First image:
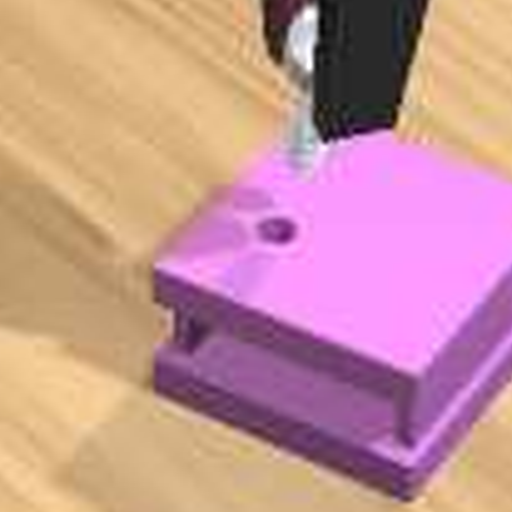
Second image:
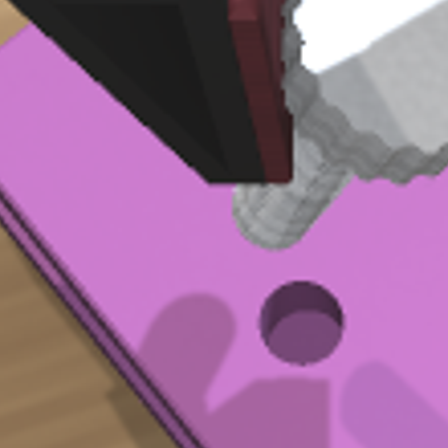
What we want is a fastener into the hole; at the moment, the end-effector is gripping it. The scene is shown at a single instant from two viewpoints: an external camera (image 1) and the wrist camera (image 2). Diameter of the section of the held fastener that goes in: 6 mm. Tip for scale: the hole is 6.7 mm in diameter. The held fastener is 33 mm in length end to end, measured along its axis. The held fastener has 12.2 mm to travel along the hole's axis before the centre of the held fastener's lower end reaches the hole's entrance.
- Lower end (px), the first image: (301, 159)
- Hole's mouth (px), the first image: (276, 230)
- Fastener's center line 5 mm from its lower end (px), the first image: (306, 142)
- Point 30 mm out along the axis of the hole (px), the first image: (281, 80)
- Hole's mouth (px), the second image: (301, 323)
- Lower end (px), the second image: (269, 211)
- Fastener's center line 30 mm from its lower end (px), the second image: (394, 53)
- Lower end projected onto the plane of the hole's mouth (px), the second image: (282, 265)
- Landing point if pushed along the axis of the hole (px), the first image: (298, 219)
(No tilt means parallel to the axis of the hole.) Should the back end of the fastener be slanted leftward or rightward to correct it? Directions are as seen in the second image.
It should be slanted leftward.
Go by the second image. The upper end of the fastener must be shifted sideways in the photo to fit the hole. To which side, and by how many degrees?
Left, 19°
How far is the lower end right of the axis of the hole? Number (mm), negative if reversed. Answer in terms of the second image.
-0.4
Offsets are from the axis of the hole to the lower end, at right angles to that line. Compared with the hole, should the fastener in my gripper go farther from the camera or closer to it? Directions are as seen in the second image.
It should go closer to the camera.
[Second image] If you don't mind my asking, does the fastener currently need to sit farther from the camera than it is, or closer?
closer
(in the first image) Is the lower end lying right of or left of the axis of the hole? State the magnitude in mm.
Right, 3.6 mm
